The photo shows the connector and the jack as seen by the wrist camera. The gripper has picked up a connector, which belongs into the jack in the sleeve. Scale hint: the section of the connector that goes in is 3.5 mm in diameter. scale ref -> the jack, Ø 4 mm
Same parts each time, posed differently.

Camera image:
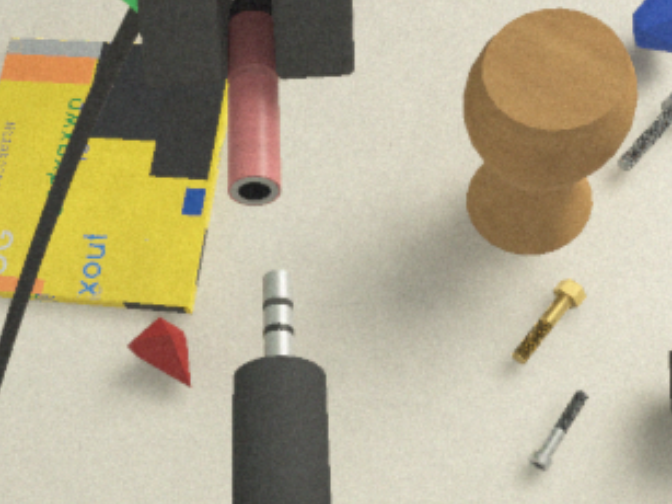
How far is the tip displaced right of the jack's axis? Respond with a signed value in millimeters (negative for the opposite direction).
2.6

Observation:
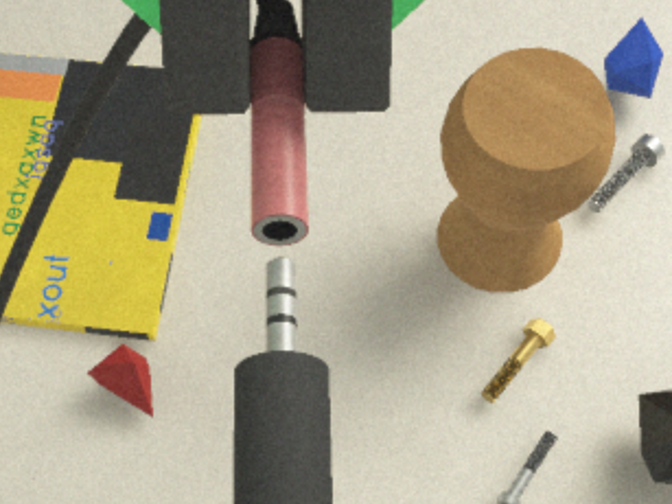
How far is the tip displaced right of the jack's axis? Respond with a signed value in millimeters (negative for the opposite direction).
0.0

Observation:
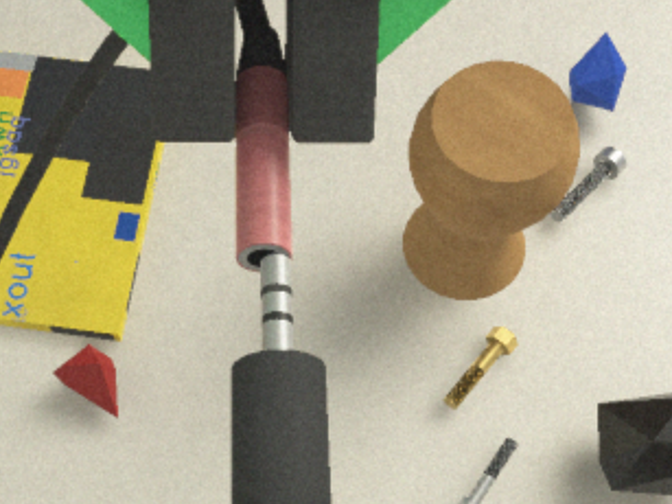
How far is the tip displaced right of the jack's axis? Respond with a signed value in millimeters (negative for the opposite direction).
1.3

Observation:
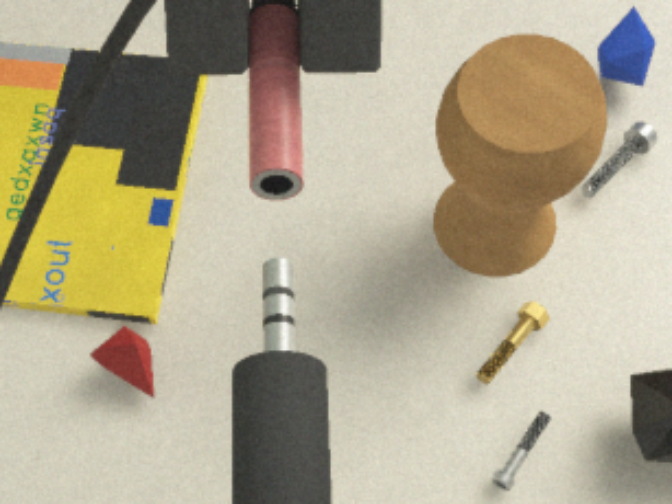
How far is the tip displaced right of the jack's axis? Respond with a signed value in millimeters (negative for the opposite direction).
0.0
